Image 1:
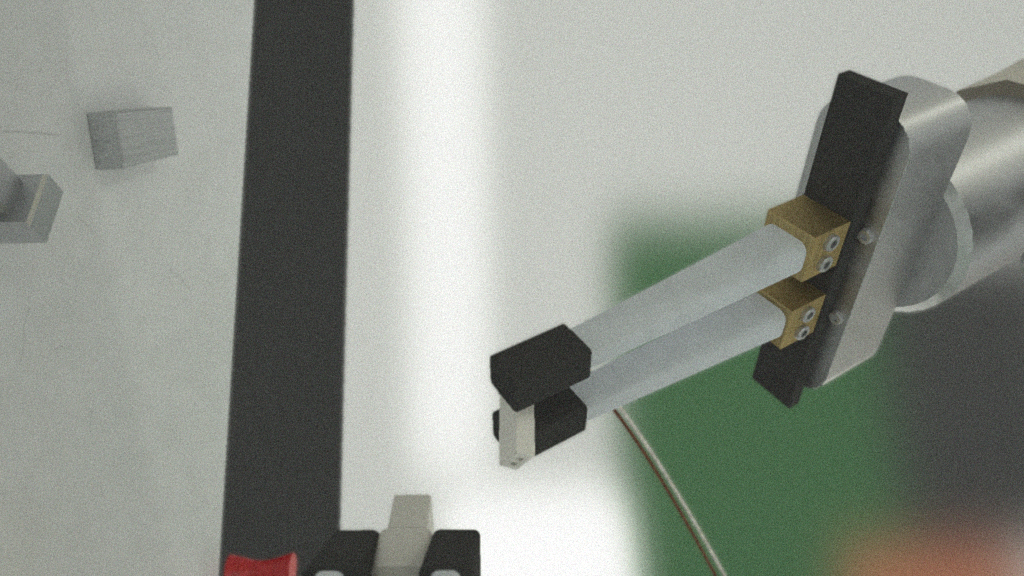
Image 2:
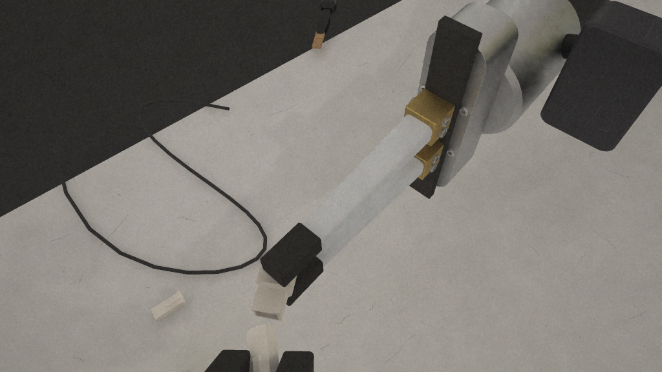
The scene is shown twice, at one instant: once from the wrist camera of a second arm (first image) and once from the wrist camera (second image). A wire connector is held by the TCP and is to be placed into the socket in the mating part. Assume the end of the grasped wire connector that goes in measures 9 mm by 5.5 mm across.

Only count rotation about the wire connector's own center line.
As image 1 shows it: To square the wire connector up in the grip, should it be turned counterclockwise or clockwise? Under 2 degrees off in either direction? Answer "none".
counterclockwise
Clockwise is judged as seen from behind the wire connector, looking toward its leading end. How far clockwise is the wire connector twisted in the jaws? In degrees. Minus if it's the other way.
-31
